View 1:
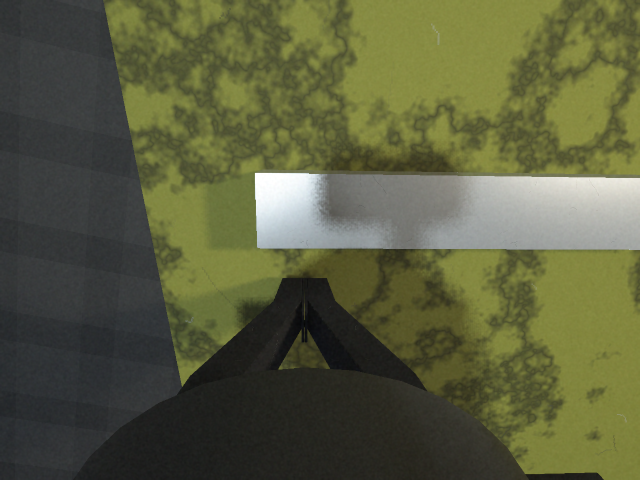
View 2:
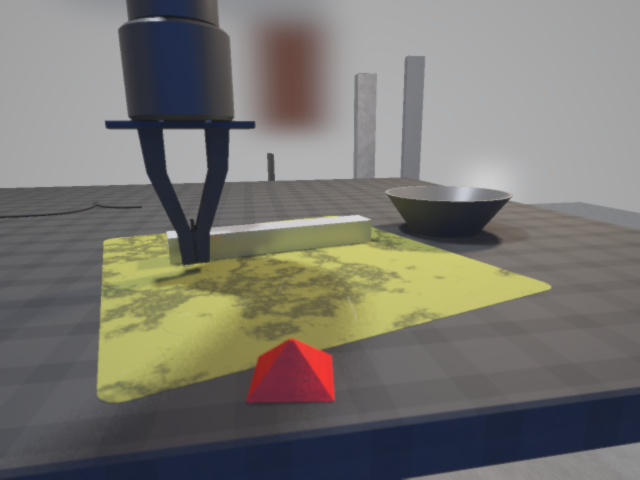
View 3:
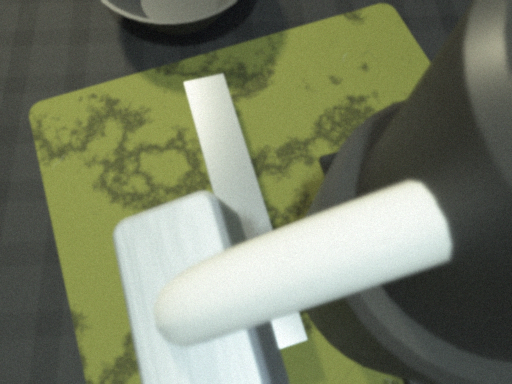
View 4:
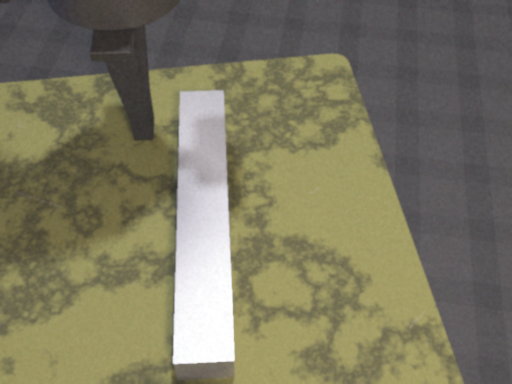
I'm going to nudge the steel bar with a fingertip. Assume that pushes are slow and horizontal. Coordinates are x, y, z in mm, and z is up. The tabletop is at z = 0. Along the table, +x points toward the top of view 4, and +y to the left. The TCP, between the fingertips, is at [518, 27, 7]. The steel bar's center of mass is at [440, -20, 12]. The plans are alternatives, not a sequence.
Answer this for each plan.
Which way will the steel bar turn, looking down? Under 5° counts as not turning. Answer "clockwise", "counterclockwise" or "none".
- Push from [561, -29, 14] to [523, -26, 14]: none
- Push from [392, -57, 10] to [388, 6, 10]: clockwise
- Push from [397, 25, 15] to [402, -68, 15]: counterclockwise
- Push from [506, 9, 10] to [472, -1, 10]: none
